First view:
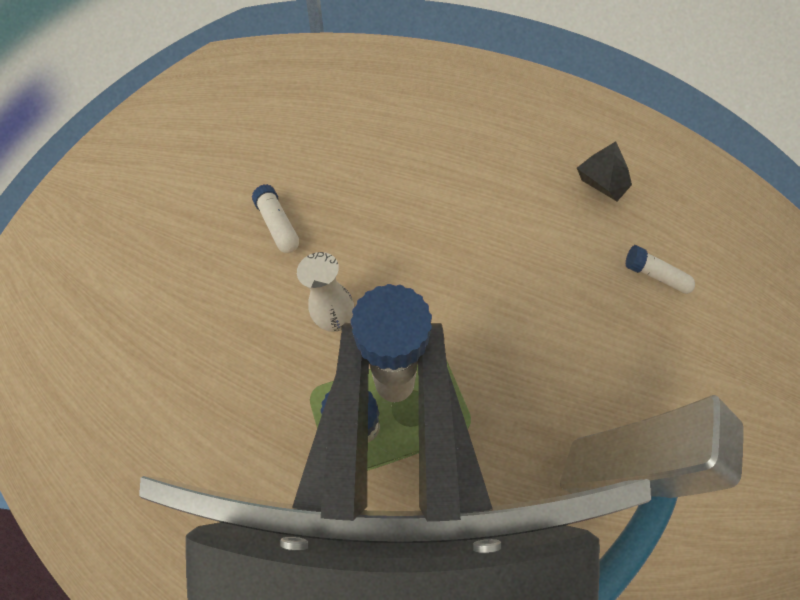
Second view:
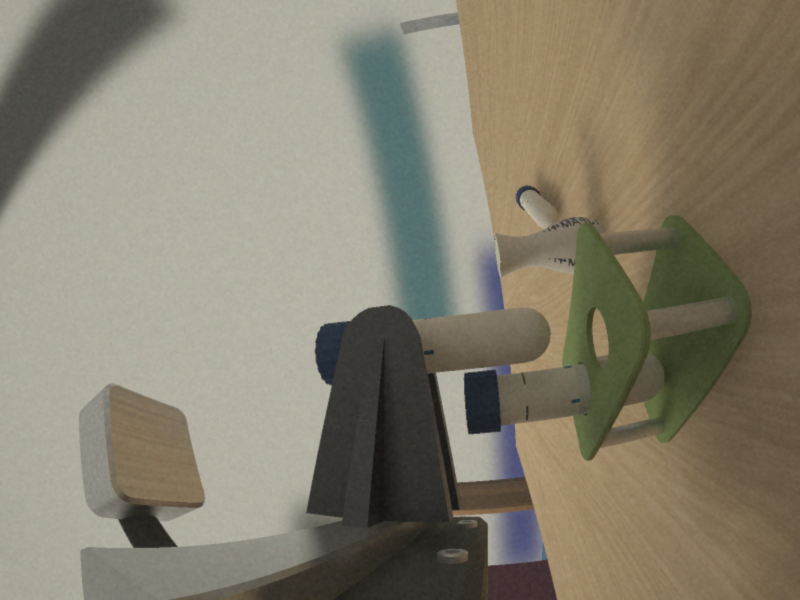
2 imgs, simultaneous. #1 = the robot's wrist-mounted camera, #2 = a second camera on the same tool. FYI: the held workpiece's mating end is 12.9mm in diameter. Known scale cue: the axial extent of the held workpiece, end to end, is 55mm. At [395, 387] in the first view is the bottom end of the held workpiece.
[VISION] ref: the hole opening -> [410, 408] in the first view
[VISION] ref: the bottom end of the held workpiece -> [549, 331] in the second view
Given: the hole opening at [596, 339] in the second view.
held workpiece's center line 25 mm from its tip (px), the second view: [444, 344]
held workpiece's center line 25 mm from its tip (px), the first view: [393, 365]
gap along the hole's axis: 9 mm
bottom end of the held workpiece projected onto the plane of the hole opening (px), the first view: [395, 393]
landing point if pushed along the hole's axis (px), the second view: [585, 326]
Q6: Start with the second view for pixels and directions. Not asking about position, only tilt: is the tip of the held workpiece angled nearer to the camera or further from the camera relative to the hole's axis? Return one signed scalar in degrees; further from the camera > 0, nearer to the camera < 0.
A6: 0
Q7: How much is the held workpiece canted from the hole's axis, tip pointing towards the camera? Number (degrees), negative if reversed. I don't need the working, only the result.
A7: 0
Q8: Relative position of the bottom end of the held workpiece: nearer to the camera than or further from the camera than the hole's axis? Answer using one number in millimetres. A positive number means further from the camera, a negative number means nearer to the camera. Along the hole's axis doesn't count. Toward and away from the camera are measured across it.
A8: +7
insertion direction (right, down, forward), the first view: [0.00, 0.49, 0.87]
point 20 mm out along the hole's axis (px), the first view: [412, 396]
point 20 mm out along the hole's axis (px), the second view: [507, 352]
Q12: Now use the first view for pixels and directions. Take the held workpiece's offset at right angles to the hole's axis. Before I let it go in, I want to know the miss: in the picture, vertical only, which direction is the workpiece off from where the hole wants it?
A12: Up
